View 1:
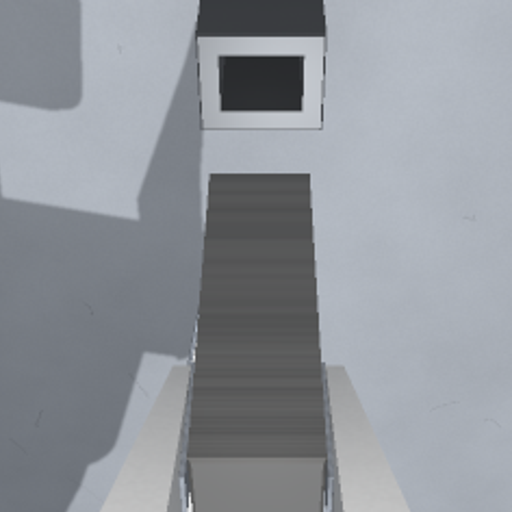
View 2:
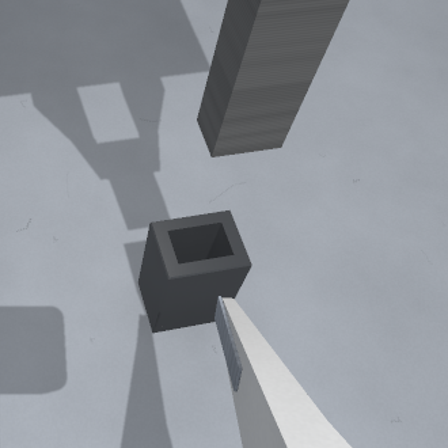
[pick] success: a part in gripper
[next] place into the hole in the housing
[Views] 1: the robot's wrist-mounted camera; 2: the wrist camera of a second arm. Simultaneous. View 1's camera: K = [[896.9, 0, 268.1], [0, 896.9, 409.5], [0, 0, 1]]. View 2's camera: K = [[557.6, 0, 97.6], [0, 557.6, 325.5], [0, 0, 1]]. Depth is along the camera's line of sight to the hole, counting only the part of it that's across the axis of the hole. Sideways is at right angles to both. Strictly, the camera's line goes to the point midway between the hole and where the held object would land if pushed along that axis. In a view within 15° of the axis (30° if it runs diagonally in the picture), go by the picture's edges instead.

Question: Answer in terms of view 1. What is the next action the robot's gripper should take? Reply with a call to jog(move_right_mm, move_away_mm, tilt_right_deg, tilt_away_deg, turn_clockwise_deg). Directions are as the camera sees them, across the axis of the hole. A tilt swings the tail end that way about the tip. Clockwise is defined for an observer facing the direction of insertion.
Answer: jog(0.0, 0.0, 0, 0, 0)
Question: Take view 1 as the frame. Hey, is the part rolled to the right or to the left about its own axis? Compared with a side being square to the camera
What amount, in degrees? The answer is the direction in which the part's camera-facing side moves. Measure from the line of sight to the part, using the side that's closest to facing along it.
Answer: left, 1°
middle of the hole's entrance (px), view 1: (261, 84)
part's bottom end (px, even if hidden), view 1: (259, 201)
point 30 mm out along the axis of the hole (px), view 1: (260, 167)
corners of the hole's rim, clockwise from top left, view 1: (218, 55), (304, 55), (302, 112), (220, 112)
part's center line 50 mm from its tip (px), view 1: (258, 429)
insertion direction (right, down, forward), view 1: [0.00, -0.72, 0.69]
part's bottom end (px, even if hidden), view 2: (237, 135)
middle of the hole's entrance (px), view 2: (200, 242)
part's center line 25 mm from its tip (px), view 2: (275, 30)
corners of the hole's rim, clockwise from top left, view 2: (167, 230), (221, 222), (234, 254), (178, 264)
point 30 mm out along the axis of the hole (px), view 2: (226, 169)
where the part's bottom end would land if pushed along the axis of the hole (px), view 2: (200, 242)
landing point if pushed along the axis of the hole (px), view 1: (261, 84)
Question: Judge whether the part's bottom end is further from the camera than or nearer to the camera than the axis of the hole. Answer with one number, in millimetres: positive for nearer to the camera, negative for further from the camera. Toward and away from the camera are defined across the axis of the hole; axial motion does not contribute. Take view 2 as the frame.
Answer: 0.0
